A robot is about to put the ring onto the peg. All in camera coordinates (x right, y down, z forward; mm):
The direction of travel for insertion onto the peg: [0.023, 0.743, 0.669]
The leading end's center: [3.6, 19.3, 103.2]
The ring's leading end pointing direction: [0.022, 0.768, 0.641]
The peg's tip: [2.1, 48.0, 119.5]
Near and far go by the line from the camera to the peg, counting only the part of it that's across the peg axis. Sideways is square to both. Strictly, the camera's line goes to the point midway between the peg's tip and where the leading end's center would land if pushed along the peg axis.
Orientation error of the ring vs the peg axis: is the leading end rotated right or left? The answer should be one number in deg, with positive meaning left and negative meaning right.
0
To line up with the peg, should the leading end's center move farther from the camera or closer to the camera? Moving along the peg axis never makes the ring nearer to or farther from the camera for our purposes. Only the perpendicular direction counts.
Closer
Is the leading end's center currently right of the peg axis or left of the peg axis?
Right
